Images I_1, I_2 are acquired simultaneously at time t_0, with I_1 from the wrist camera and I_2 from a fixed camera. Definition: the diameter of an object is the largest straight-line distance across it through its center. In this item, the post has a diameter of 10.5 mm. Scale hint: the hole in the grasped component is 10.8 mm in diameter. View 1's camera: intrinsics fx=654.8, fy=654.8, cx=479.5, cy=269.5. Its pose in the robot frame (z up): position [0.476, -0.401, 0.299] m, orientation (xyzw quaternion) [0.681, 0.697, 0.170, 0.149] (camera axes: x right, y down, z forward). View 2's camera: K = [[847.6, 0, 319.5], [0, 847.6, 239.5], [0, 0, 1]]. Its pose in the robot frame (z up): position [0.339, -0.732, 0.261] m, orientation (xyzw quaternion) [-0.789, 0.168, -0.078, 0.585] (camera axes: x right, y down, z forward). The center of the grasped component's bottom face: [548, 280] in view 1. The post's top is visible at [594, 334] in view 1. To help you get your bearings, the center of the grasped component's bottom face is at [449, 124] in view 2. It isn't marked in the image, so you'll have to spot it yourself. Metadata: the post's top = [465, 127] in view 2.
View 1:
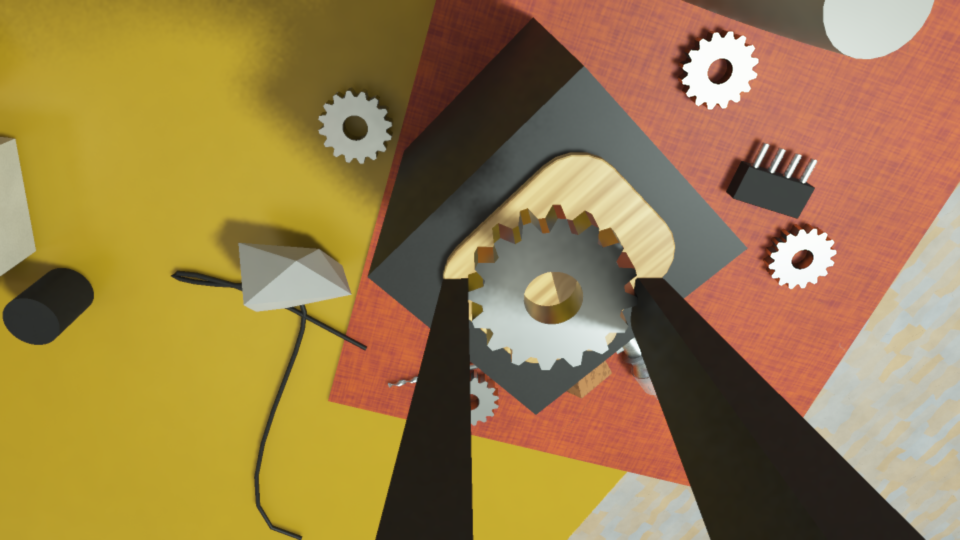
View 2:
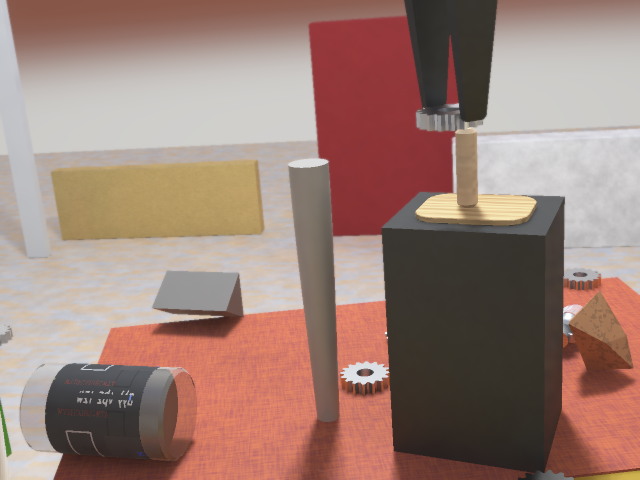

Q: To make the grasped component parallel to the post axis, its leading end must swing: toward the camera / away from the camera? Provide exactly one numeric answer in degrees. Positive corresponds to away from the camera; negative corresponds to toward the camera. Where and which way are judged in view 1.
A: -1
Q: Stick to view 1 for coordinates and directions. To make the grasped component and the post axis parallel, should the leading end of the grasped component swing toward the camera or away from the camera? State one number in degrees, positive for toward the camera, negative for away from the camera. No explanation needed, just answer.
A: 1
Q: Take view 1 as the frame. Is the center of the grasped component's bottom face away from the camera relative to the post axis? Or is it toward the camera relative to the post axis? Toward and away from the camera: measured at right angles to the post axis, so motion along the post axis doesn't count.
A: Toward
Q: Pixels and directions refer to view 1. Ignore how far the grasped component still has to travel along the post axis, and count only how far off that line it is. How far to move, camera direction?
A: 17.9 mm away from the camera.
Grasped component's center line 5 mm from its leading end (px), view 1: [551, 292]
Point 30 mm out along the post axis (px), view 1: [626, 429]
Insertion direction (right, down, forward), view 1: [-0.02, -0.44, 0.90]
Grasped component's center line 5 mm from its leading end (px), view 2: [449, 114]
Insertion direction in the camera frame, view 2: [0.07, 0.95, 0.30]
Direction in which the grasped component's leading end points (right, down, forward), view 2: [0.09, 0.95, 0.31]
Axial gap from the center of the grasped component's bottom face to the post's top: 5.0 mm
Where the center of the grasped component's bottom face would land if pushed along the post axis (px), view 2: [450, 135]
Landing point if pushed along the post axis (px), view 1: [545, 269]
